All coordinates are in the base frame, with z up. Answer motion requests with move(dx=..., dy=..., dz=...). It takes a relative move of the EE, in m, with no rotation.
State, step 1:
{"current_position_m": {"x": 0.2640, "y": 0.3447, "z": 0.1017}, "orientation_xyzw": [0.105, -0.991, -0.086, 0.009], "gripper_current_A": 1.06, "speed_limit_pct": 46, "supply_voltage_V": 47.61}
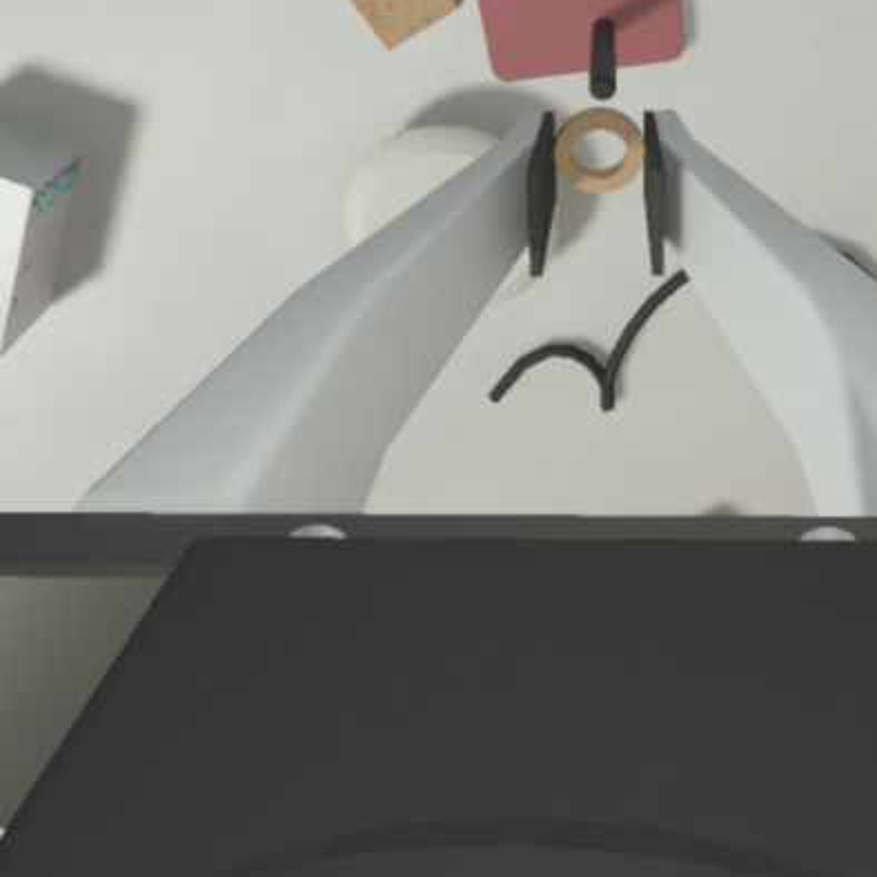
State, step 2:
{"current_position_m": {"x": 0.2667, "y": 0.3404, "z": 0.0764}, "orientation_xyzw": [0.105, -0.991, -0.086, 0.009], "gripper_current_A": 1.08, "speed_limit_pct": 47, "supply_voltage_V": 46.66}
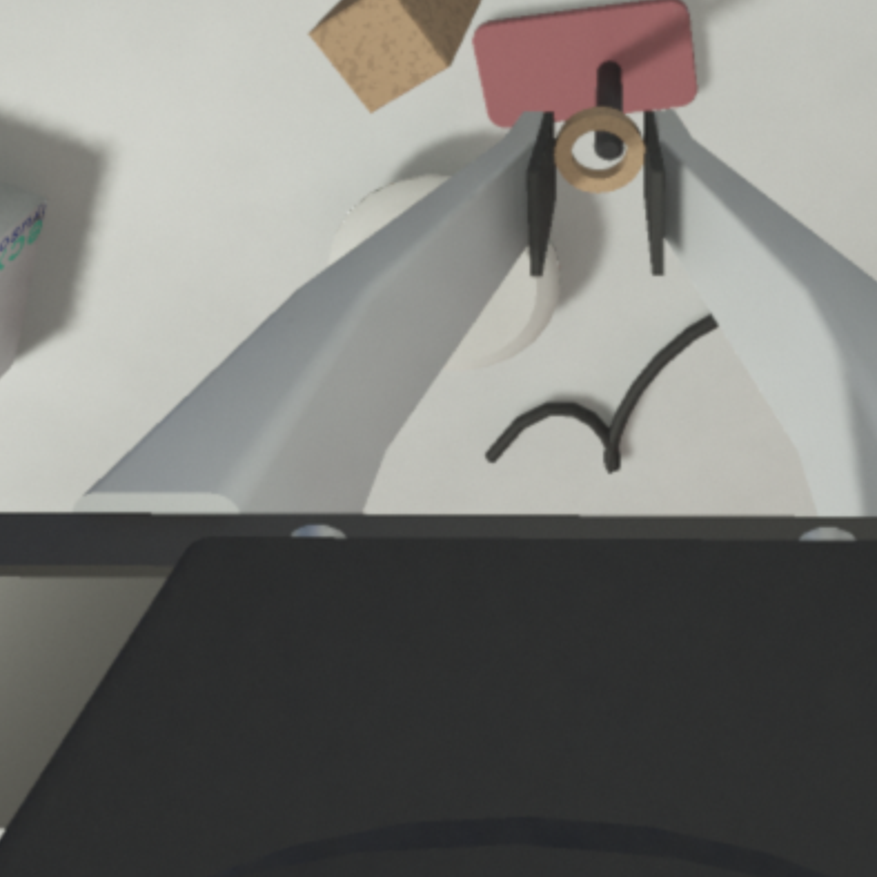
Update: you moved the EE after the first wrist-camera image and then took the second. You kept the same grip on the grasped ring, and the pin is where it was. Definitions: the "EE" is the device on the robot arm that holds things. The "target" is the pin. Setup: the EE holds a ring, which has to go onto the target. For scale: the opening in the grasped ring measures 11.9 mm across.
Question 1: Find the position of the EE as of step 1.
{"x": 0.2640, "y": 0.3447, "z": 0.1017}
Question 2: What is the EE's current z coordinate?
0.0764 m
